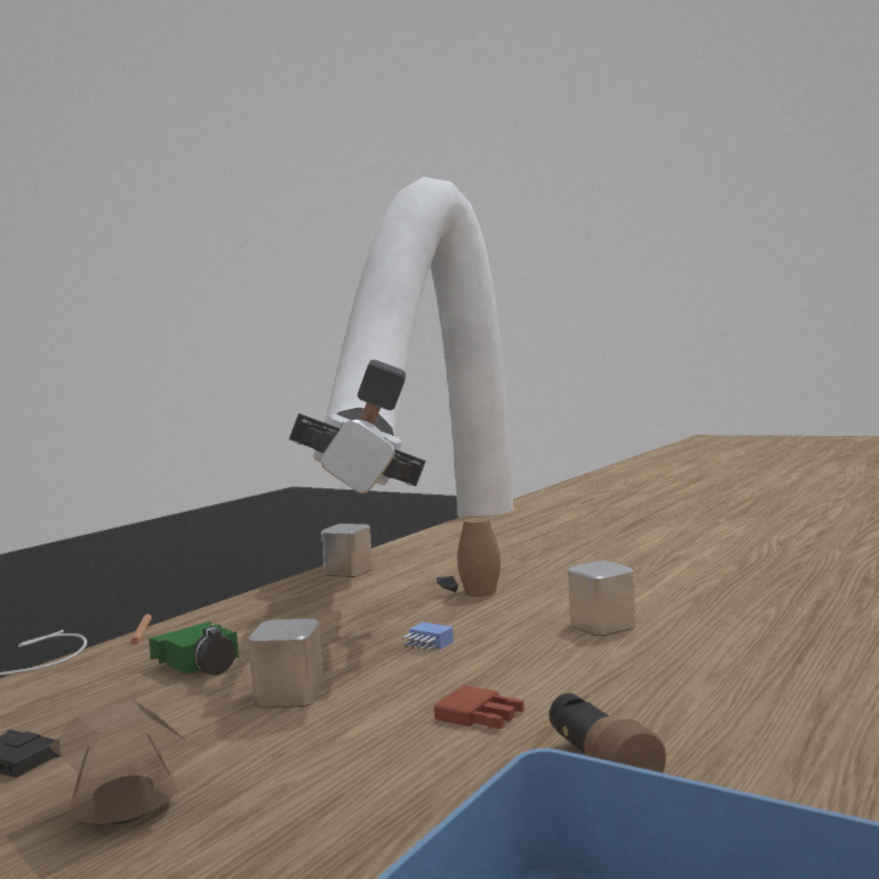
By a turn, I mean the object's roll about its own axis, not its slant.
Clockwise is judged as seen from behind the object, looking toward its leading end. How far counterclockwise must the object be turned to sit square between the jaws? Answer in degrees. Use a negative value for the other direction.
-14

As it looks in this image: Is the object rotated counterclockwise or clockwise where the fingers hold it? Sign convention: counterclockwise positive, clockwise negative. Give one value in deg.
-14

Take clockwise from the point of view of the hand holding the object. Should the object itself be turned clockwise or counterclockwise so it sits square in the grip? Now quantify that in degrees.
14 deg clockwise

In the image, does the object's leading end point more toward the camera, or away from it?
toward
